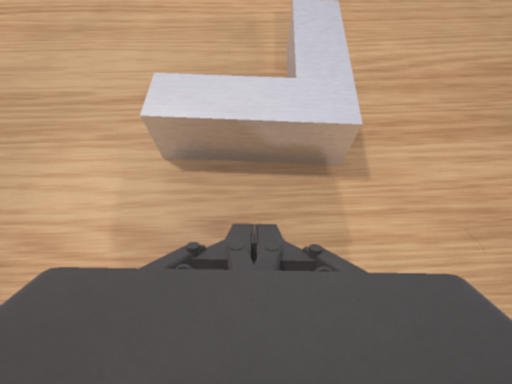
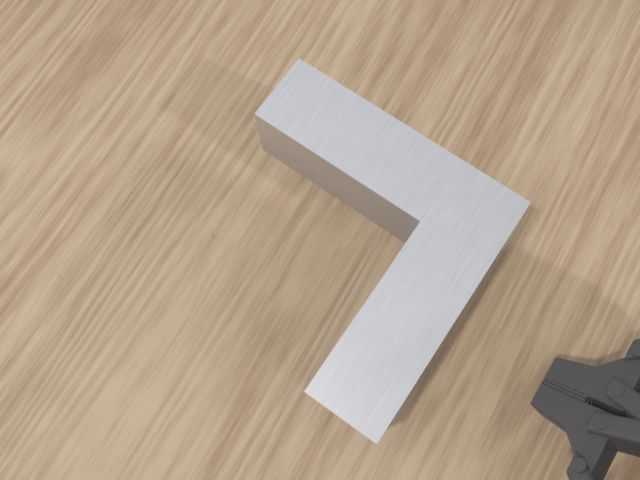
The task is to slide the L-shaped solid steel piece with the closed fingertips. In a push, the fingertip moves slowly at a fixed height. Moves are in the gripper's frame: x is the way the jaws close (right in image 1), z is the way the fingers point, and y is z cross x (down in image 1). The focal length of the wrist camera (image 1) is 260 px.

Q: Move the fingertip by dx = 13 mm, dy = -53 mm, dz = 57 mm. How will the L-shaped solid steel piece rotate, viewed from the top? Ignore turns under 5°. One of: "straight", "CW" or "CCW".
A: straight
